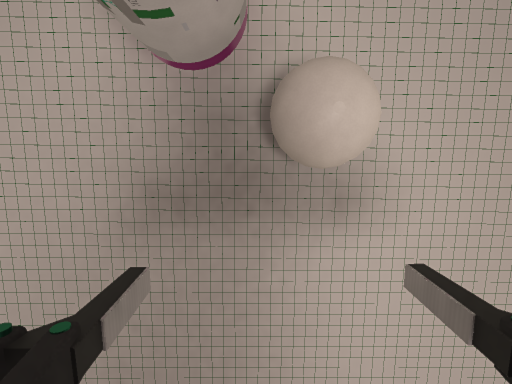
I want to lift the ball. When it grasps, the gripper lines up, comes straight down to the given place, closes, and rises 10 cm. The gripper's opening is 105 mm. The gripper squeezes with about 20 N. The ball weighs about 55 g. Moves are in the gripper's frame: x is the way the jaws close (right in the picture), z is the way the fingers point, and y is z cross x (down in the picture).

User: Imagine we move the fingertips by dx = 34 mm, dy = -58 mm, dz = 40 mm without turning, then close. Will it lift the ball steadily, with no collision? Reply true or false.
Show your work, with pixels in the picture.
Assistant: Open fingertips: [235, 137] and [435, 136]
Their height above the table: 31 mm
Way in: clear.
The fingers overlap it by 24 mm from their tips.
Width at the pads: 53 mm
Once gripped, the pads press on it about 20° from head-on.
Weight: about 55 g
Center of mass: [323, 115], 11 mm horizontally from the middle of where it's gripped
The pads can hold that.
Answer: true
